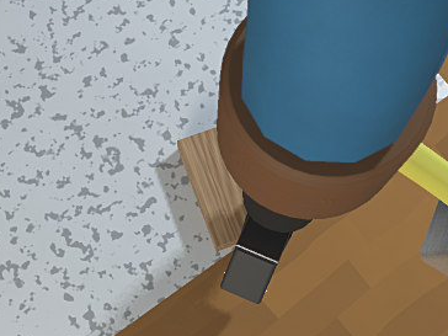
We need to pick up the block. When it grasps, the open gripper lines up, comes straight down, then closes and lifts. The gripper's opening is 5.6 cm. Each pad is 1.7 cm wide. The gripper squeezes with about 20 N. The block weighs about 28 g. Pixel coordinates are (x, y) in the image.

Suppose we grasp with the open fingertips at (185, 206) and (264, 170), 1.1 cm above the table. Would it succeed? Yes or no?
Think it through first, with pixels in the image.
Way in: clear.
The fingers overlap it by 0.8 cm from their tips.
Width at the pads: 3.6 cm
Once gripped, the pads press on it head-on.
Weight: about 28 g
Center of mass: (222, 187), 0.2 cm horizontally from the middle of where it's gripped
The pads can hold that.
Answer: Yes
